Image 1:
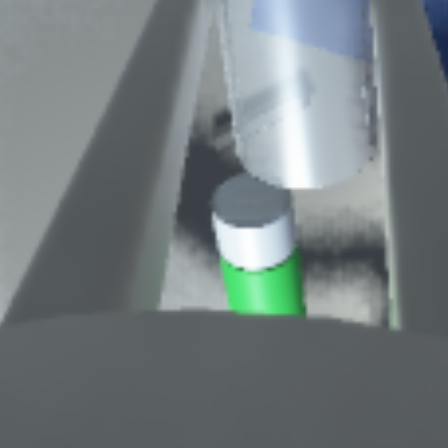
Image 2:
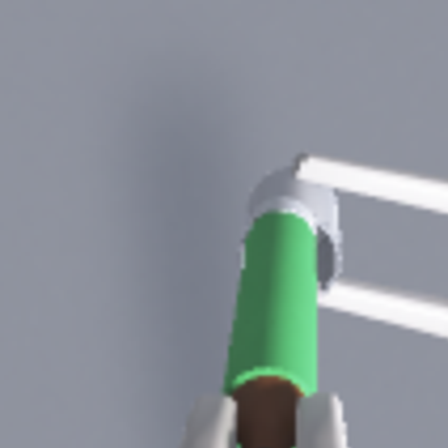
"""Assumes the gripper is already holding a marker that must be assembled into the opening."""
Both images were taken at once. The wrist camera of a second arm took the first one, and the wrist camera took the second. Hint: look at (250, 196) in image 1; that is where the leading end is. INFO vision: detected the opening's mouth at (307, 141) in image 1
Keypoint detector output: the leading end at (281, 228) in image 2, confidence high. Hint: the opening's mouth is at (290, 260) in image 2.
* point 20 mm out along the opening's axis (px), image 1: (316, 224)
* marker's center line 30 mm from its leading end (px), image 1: (267, 305)
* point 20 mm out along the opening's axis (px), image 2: (288, 286)
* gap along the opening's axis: 16.6 mm
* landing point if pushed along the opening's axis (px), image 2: (283, 209)
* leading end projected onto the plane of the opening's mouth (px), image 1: (240, 126)
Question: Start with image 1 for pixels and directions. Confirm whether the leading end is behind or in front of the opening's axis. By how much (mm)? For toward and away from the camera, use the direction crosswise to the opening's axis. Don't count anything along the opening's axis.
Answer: behind, 5.9 mm
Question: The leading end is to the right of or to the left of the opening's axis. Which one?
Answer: left
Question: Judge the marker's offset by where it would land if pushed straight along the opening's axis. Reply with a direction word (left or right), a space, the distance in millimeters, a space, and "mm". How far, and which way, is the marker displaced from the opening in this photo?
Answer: left 11.0 mm
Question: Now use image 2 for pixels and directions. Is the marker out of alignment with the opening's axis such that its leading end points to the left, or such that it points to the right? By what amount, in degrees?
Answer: 0 deg
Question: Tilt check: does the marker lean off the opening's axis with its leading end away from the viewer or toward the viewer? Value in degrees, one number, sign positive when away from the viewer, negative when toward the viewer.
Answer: 0
